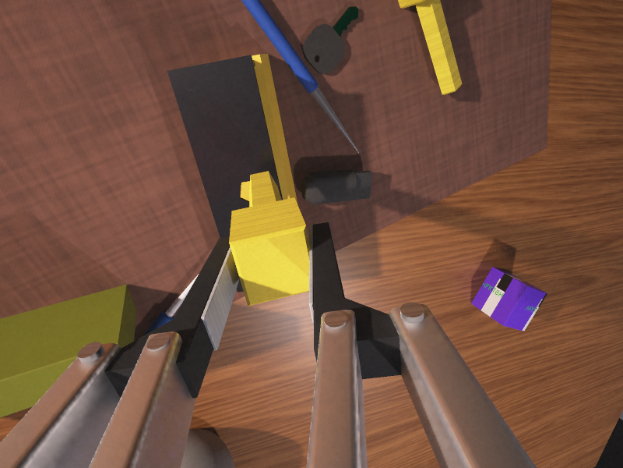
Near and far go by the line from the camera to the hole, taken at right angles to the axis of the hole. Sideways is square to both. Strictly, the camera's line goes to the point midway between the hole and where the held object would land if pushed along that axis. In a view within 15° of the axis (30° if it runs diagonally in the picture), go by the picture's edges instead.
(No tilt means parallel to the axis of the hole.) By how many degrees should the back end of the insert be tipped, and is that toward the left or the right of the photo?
8.3°, toward the left.
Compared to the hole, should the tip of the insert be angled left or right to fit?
Right.
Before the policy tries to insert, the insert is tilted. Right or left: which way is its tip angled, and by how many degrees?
Left, 8.3 degrees
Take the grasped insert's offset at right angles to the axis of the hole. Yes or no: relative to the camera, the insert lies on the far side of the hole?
No
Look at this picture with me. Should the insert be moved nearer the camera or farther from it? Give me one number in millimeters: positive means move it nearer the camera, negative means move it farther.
-11.8 mm
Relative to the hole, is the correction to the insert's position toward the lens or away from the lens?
Away from the lens
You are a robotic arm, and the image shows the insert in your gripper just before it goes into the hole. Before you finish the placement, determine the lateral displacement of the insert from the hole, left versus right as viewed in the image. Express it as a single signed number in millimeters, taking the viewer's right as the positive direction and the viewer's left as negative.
+3.2 mm
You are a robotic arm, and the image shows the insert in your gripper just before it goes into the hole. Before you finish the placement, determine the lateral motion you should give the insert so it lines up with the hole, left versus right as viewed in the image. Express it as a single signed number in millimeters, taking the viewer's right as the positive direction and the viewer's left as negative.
-3.2 mm
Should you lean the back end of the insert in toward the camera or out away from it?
away
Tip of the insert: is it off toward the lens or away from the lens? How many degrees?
Away from the lens, 7.3°
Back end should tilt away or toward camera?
away
